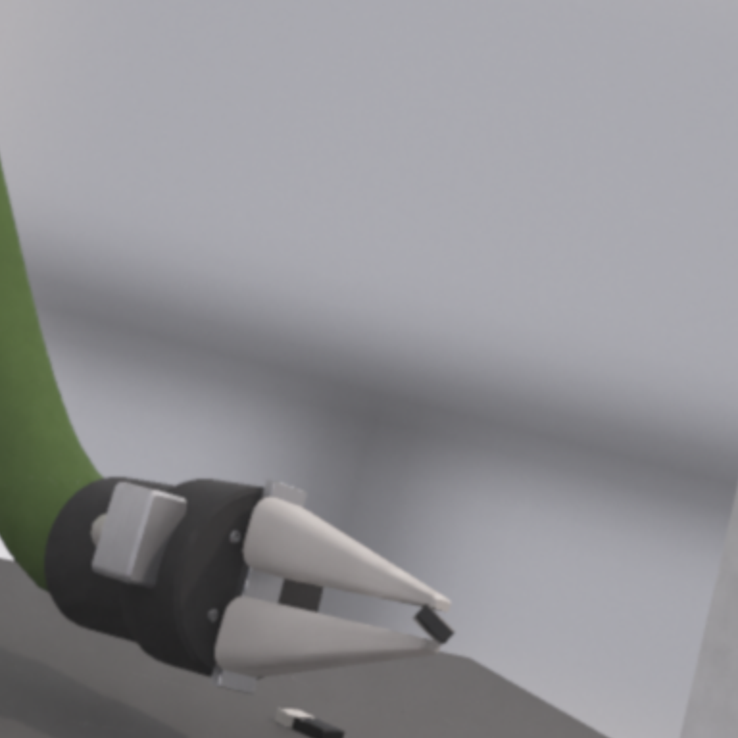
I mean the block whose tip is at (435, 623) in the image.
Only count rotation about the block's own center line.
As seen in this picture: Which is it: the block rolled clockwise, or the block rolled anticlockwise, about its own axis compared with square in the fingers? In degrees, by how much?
30 degrees clockwise

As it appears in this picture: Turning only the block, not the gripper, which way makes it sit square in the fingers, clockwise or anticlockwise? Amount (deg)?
30 degrees anticlockwise

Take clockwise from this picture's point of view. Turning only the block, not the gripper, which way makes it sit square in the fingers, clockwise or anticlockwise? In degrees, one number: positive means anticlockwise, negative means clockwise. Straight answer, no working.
30
